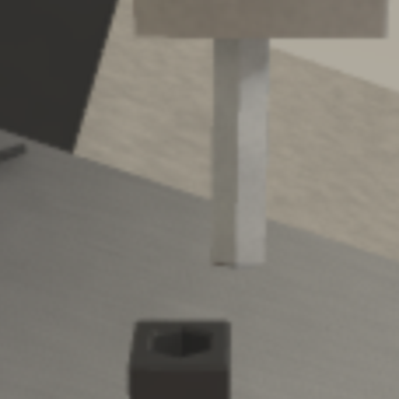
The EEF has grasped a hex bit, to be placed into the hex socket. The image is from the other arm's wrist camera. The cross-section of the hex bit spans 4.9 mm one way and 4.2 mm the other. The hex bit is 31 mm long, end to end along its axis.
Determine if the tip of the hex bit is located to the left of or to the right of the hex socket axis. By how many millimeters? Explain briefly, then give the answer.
Tip at (237,264), hex socket at (180,341)
Gap along the axis ≈ 5.1 mm
Pushed straight in, it lands at (238,321)
Its miss has a component of 57.6 px to the right
Scale that way ≈ 12.22 px/mm
Offset = 57.6 / 12.22 = 4.7 mm
Answer: 4.7 mm right
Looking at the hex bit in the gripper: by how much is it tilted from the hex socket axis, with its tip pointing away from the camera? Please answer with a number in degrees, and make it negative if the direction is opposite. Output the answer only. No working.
-15
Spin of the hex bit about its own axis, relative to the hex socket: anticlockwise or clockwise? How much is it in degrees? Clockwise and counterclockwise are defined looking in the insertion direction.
Can't tell exactly from this view: somewhere between 15° clockwise and 13° anticlockwise. I'd look again from closer, or from another side.
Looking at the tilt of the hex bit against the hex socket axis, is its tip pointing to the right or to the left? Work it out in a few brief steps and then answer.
Tip at (237,264)
10 mm back along its center line: (240,138)
If it were straight, that would be at (237,143)
The difference has a component of 3.6 px to the right
At about 12.73 px/mm, that's 3.6 / 12.73 = 0.3 mm
Its back end leans asin(0.3 / 10) = 2° that way, so its tip points to the left
Answer: left
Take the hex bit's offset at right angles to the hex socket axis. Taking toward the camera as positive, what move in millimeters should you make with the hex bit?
3.7 mm
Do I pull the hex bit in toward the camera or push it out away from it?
Pull it in toward the camera, 3.7 mm.
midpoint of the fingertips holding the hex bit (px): (260,10)
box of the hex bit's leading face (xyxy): [210, 260, 264, 268]
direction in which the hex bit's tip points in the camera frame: [-0.03, 0.96, 0.27]
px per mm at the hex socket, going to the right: 12.4
